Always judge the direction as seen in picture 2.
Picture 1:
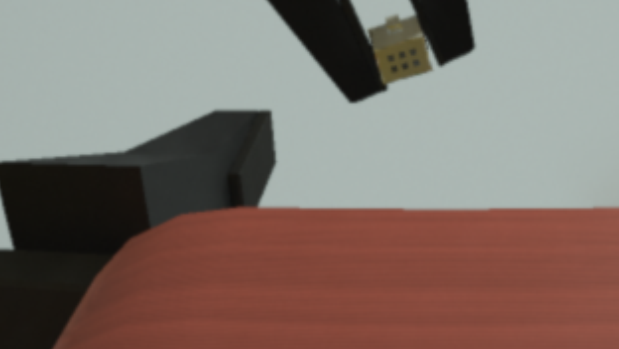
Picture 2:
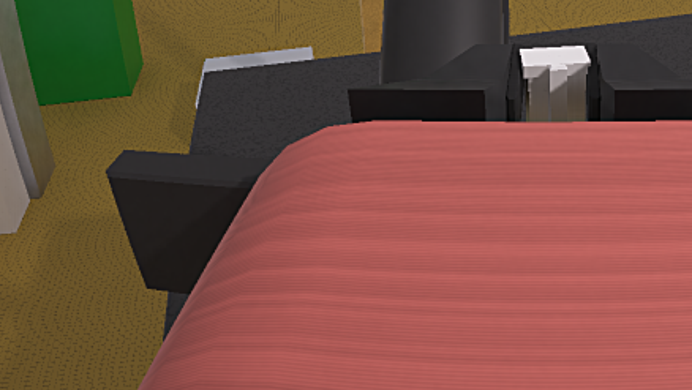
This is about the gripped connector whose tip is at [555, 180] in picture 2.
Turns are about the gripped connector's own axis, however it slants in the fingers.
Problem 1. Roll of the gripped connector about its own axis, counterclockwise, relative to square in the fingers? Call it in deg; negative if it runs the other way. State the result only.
+8
